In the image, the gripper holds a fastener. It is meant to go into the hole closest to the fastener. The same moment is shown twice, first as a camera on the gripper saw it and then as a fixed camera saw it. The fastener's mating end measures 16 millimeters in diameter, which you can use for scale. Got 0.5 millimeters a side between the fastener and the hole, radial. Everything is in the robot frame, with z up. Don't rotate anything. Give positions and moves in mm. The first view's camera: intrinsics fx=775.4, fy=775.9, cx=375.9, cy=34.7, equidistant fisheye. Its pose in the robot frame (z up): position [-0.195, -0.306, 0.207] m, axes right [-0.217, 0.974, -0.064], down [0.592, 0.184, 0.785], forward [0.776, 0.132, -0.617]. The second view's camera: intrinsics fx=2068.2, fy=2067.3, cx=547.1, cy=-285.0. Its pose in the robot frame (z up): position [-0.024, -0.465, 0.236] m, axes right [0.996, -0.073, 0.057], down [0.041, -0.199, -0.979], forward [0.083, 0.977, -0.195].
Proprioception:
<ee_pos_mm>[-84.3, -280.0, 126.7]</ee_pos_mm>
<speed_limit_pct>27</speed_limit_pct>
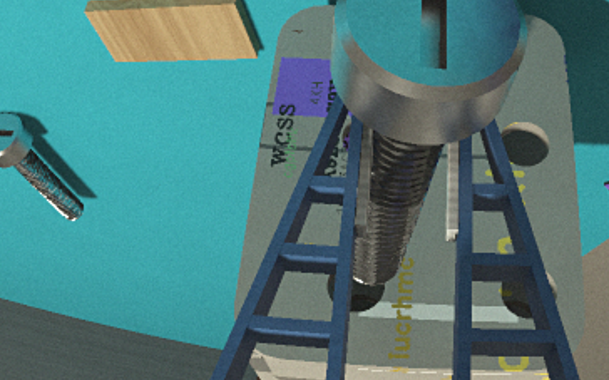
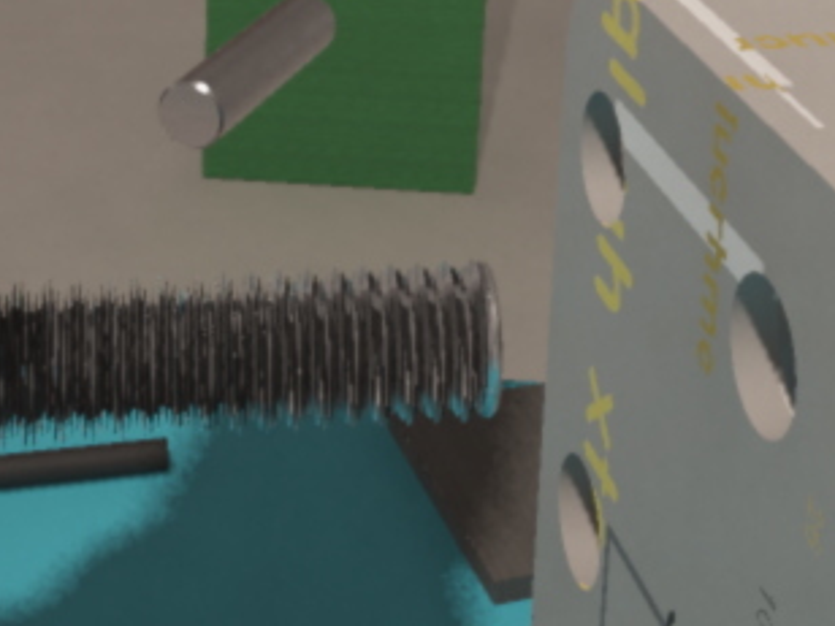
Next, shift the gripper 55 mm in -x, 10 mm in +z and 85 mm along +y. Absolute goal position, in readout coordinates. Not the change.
[-139.3, -195.0, 136.7]
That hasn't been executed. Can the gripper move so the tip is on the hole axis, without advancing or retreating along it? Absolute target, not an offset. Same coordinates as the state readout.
[-83.1, -285.1, 124.5]
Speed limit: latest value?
27%
